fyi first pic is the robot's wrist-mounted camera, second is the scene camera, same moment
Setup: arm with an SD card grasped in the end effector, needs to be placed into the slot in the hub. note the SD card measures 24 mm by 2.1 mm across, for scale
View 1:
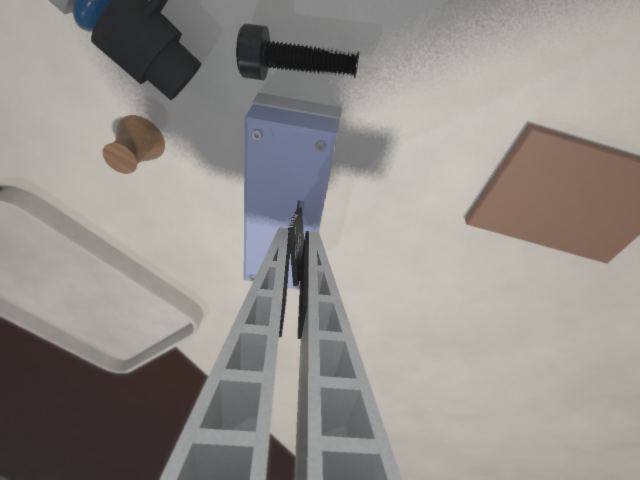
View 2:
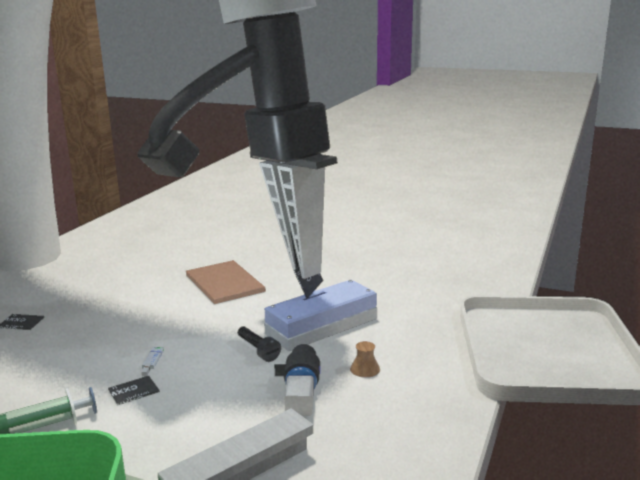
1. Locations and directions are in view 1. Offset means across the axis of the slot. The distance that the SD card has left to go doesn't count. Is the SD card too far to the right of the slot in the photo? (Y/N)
Y

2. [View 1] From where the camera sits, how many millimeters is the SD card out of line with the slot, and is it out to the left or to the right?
2.5 mm, to the right

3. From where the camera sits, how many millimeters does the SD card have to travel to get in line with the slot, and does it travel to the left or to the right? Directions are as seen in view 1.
2.5 mm, to the left

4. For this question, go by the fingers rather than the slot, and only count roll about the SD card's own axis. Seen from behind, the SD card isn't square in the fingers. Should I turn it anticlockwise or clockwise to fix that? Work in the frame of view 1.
clockwise

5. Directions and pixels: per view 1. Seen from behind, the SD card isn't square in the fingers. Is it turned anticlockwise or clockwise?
anticlockwise

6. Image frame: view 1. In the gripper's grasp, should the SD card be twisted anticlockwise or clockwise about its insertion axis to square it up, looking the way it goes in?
Clockwise

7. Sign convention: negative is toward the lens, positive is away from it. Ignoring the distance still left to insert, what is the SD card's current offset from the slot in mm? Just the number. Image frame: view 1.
1.7

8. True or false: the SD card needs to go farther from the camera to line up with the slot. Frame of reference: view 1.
False

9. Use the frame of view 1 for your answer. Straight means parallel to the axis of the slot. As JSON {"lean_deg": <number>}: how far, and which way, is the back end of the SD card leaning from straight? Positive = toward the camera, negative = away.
{"lean_deg": 23}

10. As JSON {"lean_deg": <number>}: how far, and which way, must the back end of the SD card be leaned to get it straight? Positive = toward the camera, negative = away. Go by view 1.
{"lean_deg": -23}

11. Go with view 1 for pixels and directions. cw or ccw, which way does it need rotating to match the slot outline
cw

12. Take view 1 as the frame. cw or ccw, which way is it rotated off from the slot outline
ccw

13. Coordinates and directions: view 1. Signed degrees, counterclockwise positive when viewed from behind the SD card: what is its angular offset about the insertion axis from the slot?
+13
